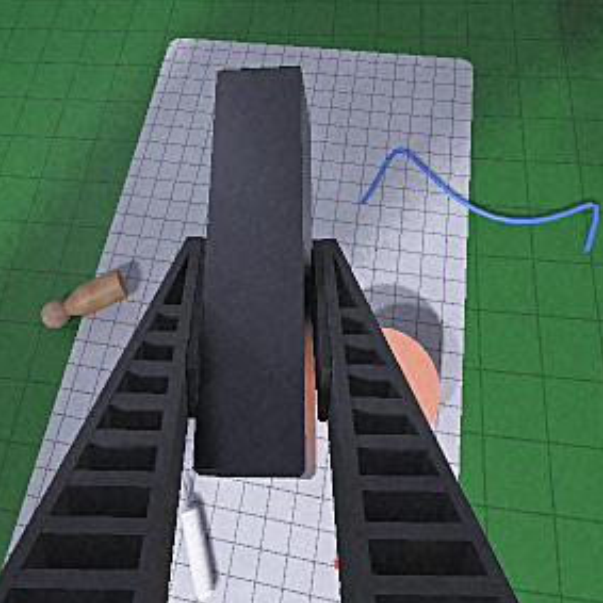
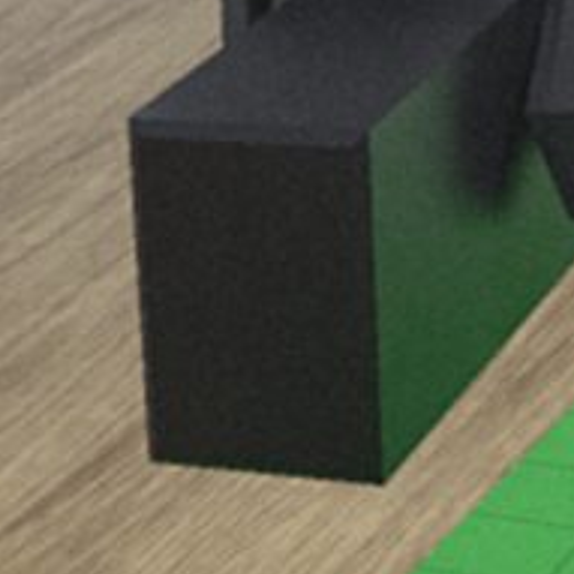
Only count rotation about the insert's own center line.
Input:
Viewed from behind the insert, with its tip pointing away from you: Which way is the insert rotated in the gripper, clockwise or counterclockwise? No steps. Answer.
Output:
Counterclockwise
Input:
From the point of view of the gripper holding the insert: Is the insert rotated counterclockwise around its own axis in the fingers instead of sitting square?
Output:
Yes
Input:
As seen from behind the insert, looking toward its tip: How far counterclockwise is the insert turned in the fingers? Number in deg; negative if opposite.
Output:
8
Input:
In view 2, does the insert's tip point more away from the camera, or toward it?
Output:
Toward
